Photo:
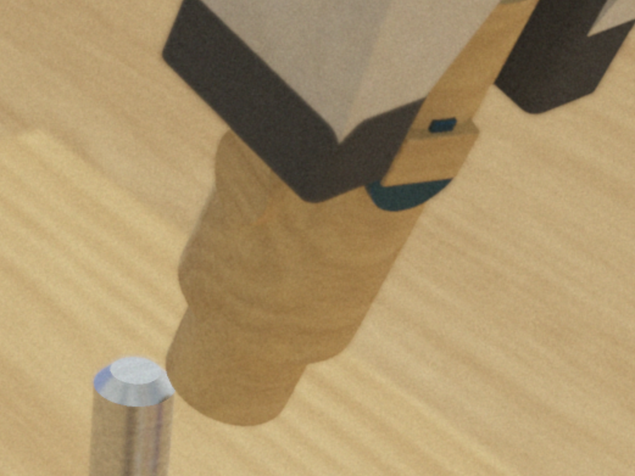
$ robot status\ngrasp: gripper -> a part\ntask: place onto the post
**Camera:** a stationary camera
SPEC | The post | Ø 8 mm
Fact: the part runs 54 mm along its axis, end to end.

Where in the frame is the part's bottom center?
(226,378)

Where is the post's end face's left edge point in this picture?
(110,368)

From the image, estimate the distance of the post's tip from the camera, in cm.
21.3 cm

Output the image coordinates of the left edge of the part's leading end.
(164,361)

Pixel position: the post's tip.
(135,370)

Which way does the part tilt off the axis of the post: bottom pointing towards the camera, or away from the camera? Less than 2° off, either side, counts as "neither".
away

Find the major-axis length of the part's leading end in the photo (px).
131

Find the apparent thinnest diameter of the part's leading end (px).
89

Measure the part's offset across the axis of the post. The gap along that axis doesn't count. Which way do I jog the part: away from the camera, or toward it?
away

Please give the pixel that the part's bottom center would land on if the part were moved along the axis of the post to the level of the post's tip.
(224,398)

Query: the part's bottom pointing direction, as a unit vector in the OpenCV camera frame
[-0.28, 0.70, 0.66]

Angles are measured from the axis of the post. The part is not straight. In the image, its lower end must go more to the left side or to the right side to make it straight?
right

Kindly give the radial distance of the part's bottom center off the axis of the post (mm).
9.4

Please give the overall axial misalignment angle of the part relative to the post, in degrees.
20
